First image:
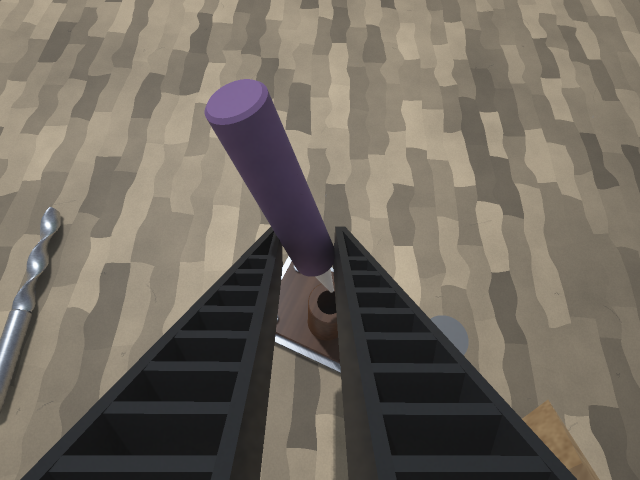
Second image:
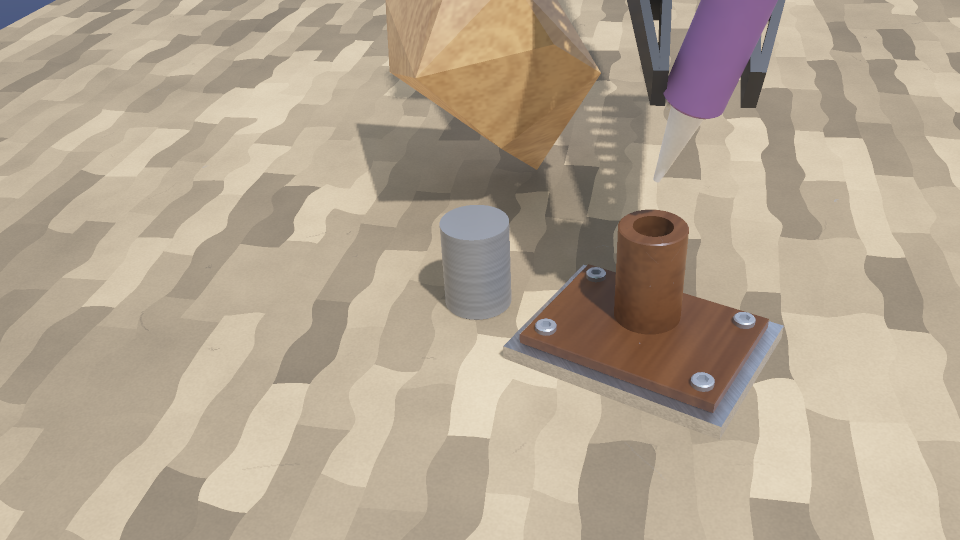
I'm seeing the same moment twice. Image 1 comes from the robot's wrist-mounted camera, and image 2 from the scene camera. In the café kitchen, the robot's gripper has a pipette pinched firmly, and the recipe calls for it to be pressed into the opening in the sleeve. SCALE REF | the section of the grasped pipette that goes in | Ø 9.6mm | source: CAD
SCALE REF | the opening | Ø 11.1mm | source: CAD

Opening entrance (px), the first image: [329, 302]
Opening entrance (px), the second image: [653, 226]
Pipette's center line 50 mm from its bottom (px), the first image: [294, 217]
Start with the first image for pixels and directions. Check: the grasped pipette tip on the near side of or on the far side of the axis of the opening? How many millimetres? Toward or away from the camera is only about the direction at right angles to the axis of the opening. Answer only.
Far side, 0.2 mm
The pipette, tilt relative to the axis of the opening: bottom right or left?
Right
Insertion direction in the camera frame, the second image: [0.04, 0.83, 0.55]
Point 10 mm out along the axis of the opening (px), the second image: [655, 193]
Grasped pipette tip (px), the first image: [331, 290]
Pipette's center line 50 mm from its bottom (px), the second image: [734, 10]
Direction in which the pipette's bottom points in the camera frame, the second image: [-0.22, 0.70, 0.67]
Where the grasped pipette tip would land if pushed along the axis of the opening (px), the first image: [329, 301]
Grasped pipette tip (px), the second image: [656, 180]
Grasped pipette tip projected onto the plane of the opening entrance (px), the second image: [653, 226]
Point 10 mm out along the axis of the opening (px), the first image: [331, 294]
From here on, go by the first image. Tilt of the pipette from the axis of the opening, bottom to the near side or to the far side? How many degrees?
Near side, 4.8°
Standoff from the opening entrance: 14.3 mm
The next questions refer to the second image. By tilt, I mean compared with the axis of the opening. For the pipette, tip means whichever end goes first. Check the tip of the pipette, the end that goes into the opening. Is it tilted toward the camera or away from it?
Away from it
